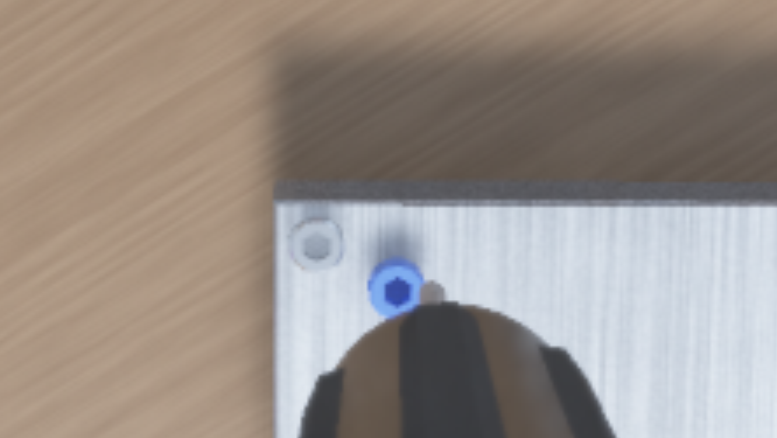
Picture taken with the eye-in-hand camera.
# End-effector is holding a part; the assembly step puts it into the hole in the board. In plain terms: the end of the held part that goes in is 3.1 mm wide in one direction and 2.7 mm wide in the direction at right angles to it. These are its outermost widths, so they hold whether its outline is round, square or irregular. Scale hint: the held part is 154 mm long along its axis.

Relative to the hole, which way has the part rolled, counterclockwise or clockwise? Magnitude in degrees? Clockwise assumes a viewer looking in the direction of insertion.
Unclear from this view: probably between 18 degrees clockwise and 15 degrees counterclockwise. A closer look or another angle would help.
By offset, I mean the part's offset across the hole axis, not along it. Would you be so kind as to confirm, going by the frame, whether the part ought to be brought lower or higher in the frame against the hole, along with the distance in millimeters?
Lower, 6.9 mm
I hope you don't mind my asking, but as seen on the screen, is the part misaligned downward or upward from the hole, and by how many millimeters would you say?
Upward, 6.9 mm
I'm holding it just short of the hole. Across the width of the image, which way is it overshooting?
To the right.
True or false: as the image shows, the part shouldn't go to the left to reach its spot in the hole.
False
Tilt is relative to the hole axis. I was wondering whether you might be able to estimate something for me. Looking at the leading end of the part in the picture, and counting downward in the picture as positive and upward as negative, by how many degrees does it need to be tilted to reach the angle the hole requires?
-3°
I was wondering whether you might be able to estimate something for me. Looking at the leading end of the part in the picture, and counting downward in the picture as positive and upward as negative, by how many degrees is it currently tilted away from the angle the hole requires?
+3°
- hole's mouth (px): (397, 292)
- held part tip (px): (431, 293)
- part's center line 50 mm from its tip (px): (440, 367)
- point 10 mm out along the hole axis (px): (399, 306)
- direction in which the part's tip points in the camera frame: [0.03, -0.18, 0.98]
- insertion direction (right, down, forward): [0.00, -0.23, 0.97]
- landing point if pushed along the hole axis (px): (417, 235)
